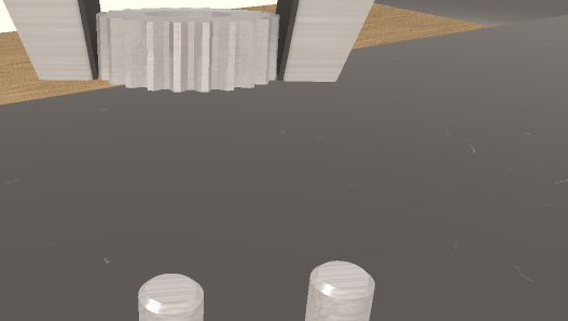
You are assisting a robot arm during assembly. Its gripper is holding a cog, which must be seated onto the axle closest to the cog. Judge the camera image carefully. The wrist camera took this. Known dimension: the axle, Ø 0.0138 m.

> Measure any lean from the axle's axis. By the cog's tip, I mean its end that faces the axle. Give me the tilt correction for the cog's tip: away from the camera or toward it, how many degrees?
Away from the camera, 6°
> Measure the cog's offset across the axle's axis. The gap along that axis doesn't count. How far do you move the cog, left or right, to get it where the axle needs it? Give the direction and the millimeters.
3 mm left
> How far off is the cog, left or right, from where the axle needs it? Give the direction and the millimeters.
3 mm right
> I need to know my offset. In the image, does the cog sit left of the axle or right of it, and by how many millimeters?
Right of it, 3 mm
